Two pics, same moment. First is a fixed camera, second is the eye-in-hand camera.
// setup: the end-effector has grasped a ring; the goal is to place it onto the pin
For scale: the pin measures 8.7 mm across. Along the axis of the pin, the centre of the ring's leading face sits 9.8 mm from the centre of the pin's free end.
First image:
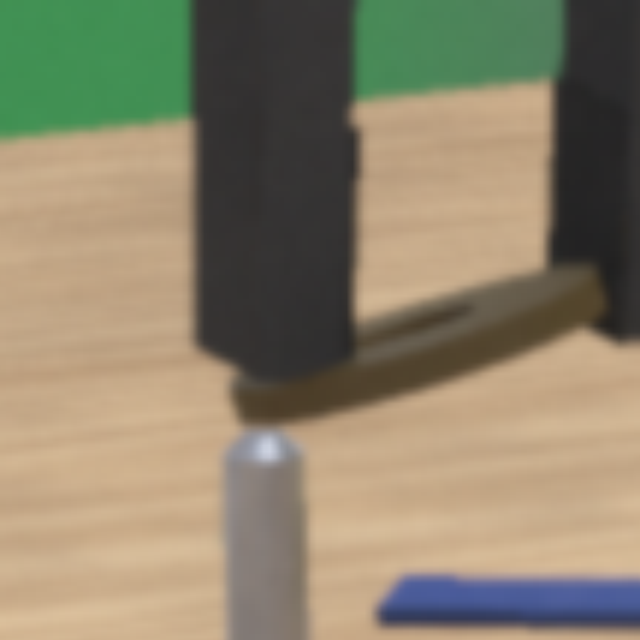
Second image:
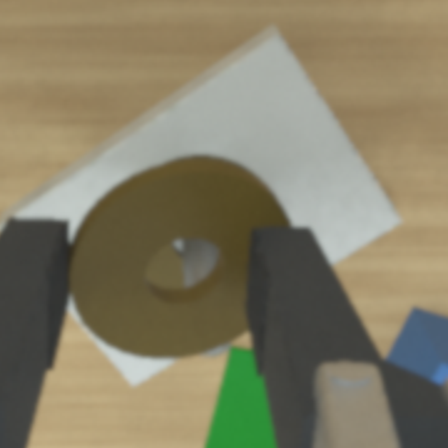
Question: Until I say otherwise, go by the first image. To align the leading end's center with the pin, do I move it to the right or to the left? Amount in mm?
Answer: left, 16.4 mm

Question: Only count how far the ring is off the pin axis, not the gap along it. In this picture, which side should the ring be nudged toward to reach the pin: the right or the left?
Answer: It should be nudged toward the left.

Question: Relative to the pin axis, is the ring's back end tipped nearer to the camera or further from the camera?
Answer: further

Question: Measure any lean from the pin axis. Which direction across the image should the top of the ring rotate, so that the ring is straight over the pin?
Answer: Right

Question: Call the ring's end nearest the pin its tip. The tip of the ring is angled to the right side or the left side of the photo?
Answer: It is angled to the right side.

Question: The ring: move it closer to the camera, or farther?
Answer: Farther

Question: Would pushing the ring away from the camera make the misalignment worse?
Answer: No

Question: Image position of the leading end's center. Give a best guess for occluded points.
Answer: [422, 366]

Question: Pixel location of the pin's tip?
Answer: [262, 433]

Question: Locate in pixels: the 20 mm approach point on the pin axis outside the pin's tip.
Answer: [257, 240]

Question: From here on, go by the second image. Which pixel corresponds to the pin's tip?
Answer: [210, 343]

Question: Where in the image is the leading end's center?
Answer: [179, 257]

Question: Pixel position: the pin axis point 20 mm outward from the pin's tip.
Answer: [216, 403]

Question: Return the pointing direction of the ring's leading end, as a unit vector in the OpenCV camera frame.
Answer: [-0.23, -0.58, 0.78]

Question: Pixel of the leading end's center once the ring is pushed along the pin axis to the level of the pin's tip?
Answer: [178, 233]

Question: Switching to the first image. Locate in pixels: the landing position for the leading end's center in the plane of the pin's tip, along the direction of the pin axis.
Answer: [425, 462]
